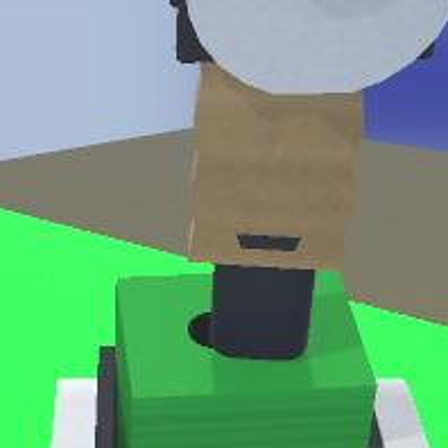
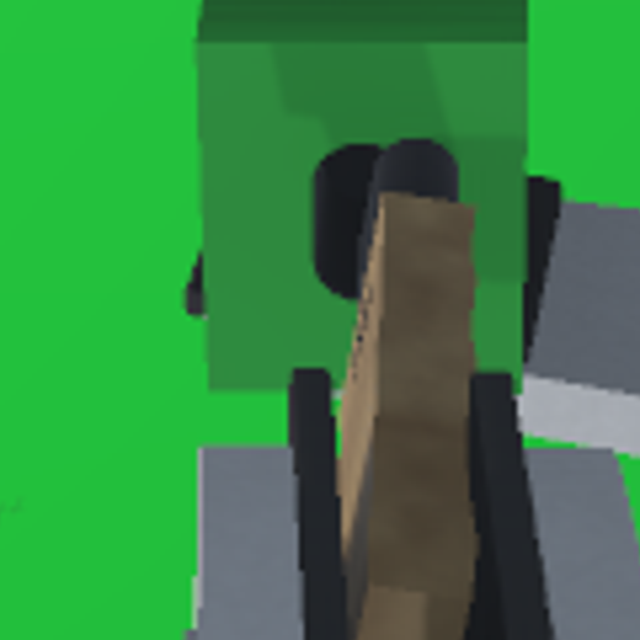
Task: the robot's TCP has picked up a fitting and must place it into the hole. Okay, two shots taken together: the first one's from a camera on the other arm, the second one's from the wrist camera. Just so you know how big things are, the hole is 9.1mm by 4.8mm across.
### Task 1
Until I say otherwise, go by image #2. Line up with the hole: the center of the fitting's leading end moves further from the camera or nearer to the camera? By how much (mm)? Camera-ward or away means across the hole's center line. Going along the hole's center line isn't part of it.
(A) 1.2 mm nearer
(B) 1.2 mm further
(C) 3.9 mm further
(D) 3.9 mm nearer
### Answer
B
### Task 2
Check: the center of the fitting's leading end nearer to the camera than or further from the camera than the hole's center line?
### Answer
nearer
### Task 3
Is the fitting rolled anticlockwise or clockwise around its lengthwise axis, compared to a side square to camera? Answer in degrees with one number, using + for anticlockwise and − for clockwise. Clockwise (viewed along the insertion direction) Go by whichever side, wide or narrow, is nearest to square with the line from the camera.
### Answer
-9
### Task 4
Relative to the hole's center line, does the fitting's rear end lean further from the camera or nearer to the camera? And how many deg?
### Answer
0°
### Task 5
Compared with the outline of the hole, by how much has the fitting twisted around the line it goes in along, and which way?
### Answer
Clockwise, 10°.
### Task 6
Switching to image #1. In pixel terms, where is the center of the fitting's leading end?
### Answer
(257, 344)
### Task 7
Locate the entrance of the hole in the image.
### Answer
(240, 328)
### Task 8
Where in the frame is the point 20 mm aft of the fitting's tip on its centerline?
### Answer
(275, 149)
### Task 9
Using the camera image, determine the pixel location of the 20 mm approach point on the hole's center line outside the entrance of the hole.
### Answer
(255, 136)
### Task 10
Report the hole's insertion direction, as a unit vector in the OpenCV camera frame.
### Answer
[-0.01, 0.79, 0.61]
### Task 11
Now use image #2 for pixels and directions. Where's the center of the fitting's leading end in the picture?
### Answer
(409, 206)
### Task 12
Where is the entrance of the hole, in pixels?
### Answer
(362, 223)
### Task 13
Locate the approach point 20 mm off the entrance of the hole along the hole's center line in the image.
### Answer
(350, 444)
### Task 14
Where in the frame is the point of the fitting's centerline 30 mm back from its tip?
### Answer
(398, 555)
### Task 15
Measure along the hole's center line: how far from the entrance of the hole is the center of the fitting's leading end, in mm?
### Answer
0.2 mm
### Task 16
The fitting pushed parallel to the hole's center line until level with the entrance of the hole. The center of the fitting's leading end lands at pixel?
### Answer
(409, 204)
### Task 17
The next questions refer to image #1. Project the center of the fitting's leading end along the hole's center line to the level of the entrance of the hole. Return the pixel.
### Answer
(257, 345)
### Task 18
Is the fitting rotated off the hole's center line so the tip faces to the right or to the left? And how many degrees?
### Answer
0°
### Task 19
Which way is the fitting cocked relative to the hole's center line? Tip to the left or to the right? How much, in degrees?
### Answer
0°
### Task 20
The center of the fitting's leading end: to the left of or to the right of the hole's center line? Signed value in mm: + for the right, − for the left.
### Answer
1.6
